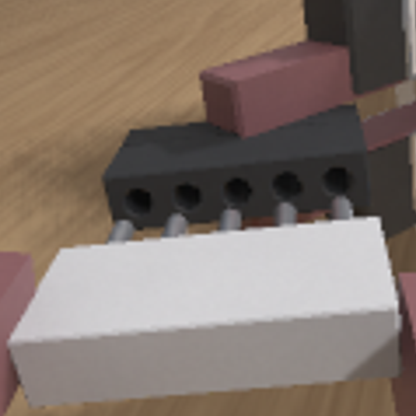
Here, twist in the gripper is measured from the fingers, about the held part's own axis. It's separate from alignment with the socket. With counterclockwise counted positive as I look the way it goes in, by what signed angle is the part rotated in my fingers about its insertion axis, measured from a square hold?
10°
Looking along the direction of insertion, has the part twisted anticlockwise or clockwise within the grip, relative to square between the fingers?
anticlockwise
